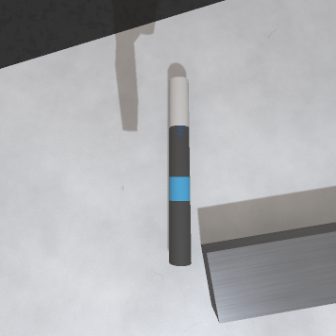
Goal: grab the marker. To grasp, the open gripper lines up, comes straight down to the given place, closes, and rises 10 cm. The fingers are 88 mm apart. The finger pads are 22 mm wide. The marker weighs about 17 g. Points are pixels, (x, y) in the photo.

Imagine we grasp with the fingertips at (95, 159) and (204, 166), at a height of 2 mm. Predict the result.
It's held firmly, and lifts cleanly.
